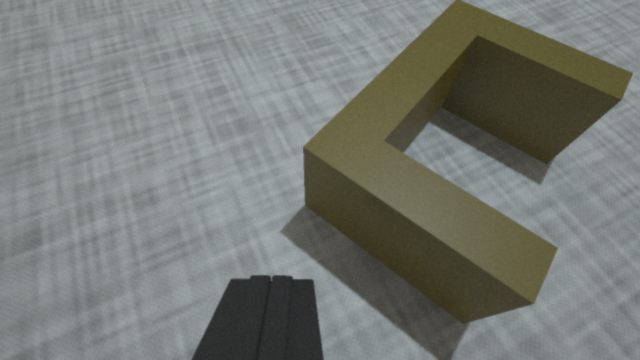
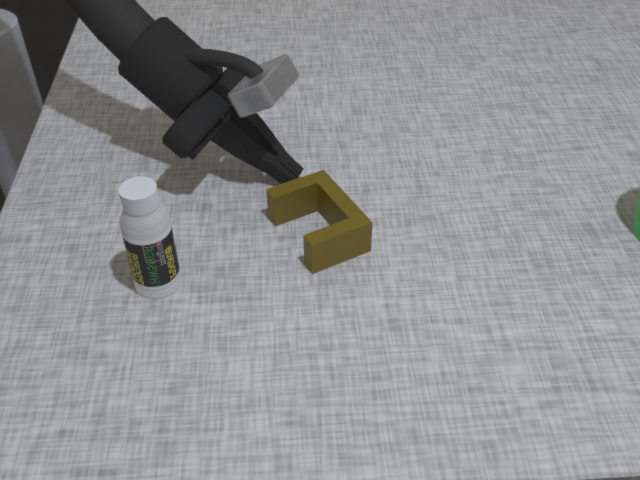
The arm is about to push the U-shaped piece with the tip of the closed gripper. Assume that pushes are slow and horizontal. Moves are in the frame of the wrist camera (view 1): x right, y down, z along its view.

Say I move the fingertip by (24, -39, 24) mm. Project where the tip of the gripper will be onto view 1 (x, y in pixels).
(353, 158)

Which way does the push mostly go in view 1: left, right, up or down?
up

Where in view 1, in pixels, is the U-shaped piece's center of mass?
(439, 131)

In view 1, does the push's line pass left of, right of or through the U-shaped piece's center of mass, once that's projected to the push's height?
Left of it

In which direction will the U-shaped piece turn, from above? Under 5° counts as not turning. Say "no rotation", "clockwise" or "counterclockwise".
clockwise

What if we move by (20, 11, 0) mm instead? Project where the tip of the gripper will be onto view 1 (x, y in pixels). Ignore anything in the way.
(347, 344)

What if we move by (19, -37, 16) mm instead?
(340, 165)
